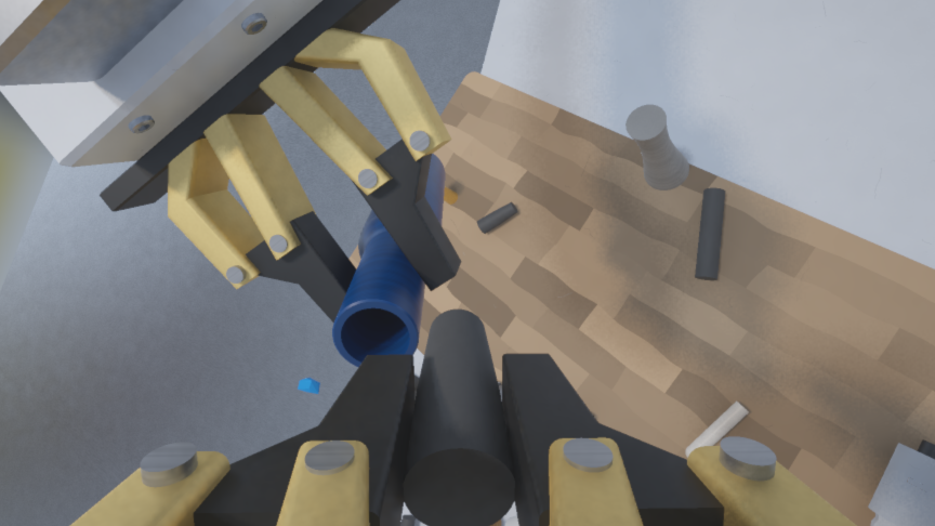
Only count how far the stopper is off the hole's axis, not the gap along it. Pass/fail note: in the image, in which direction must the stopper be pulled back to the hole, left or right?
Left
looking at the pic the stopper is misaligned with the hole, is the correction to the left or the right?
to the left
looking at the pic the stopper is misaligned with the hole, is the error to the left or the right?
to the right
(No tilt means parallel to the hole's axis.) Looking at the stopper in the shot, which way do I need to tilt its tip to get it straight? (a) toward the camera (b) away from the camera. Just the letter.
a
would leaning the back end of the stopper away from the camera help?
yes
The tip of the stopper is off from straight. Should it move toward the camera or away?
toward
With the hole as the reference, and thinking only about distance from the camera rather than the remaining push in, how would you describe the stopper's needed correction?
Further from the camera
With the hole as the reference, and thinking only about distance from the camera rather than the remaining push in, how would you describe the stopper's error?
Closer to the camera than the target
